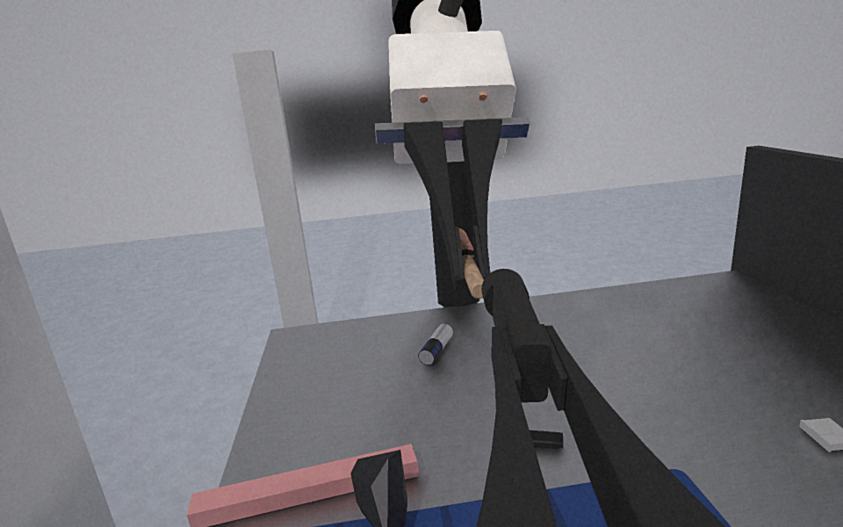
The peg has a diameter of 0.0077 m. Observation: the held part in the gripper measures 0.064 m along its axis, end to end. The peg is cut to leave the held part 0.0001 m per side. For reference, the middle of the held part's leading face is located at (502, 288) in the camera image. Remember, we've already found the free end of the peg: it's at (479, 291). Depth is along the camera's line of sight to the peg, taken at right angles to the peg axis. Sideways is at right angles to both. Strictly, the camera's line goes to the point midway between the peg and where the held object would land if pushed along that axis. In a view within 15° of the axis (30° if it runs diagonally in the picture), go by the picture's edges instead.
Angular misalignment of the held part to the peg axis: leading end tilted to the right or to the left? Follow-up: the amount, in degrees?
Right, 5°
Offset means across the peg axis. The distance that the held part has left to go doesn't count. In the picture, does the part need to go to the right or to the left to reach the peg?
It needs to go to the left.
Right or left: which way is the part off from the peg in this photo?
It's off to the right.
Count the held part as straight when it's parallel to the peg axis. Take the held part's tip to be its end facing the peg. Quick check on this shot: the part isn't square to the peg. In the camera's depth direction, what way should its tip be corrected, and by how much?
Away from the camera, 4°
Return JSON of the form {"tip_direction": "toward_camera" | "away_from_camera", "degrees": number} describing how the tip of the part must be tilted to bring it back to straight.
{"tip_direction": "away_from_camera", "degrees": 4}
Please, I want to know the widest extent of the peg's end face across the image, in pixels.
14 px
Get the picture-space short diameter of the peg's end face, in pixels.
13 px
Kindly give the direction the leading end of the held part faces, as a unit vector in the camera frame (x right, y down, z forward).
[0.00, -0.37, 0.93]
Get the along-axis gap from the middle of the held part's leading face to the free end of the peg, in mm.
5.0 mm
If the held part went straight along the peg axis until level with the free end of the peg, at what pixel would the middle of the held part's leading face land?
(500, 284)
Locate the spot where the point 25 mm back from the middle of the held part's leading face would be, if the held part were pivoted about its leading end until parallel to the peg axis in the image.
(515, 309)
